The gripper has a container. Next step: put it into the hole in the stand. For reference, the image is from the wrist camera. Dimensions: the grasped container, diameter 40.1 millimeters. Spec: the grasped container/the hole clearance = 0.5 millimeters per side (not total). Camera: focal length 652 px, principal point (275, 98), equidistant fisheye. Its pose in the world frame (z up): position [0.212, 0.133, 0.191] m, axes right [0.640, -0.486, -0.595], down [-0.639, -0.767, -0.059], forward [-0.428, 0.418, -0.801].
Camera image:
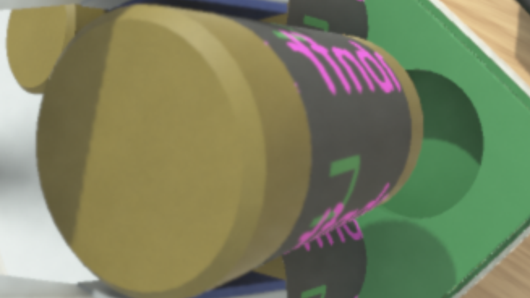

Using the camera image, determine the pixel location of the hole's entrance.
(412, 144)
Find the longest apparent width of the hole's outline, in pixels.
150 px
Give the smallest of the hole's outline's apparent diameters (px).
135 px
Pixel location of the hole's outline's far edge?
(347, 142)
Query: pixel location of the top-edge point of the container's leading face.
(338, 44)
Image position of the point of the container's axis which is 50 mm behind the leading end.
(213, 144)
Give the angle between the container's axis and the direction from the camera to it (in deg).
23 degrees
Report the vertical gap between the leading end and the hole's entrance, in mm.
37.5 mm
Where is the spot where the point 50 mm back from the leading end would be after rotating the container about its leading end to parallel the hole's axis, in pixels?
(180, 117)
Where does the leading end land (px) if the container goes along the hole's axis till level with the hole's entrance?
(409, 128)
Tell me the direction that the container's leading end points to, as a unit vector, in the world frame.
[-0.05, 0.15, -0.99]
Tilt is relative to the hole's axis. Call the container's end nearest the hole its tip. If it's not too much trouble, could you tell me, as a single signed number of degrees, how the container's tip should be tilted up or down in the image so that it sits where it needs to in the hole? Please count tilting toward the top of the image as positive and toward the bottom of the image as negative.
-5°
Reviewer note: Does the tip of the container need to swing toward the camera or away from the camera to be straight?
The tip needs to swing 8° toward the camera.
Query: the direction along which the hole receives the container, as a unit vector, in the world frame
[0.00, 0.00, -1.00]
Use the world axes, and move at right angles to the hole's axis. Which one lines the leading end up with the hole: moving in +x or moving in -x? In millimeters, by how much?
-x, 1.9 mm
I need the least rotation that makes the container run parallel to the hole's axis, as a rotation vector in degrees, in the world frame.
[-9, -3, 0]
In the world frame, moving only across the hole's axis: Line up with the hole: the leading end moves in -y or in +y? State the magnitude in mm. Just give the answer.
-y, 3.9 mm
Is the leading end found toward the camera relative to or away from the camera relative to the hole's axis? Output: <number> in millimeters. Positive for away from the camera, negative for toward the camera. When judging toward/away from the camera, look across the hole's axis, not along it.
+1.0
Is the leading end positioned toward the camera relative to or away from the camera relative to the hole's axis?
Away
